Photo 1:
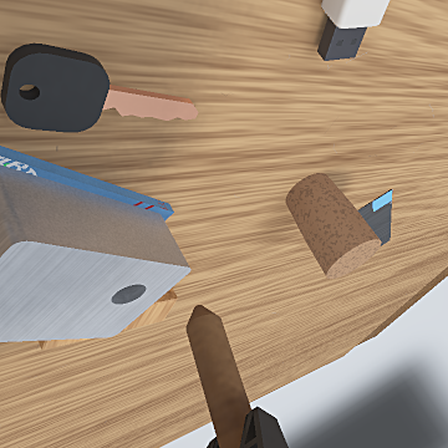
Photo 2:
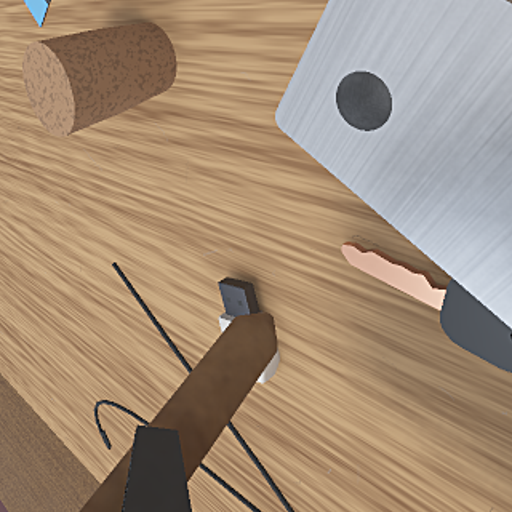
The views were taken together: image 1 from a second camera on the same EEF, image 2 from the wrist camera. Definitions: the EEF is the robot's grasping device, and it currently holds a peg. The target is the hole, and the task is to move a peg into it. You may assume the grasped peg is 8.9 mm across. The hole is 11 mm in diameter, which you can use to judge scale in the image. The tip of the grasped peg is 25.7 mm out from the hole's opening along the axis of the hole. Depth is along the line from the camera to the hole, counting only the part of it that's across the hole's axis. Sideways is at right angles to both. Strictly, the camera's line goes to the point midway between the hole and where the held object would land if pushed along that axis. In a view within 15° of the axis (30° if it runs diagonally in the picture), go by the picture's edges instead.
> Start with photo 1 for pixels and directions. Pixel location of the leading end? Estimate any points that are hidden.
(198,307)
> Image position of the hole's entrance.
(129,294)
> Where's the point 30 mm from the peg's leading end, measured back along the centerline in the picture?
(232,416)
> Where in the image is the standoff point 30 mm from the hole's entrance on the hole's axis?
(169,375)
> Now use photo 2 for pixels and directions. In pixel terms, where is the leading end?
(268,317)
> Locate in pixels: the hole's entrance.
(362,101)
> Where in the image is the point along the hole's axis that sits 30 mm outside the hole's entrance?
(247,156)
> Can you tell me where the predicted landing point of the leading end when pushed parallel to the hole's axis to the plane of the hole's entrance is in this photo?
(352,257)
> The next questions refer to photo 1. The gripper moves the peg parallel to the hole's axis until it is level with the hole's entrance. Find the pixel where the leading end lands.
(156,229)
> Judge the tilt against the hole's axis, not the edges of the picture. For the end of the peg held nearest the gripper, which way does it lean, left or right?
left
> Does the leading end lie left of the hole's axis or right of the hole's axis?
right
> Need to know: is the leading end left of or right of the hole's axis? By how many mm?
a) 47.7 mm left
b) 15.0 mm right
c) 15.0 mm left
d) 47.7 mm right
b
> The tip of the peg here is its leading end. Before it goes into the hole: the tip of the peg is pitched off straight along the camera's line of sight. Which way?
Away from the lens
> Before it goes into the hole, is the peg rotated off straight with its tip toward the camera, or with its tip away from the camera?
It's rotated with its tip away from the camera.
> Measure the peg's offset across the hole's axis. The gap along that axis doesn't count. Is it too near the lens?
Yes
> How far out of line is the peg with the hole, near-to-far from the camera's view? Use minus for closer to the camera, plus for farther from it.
-29.3 mm
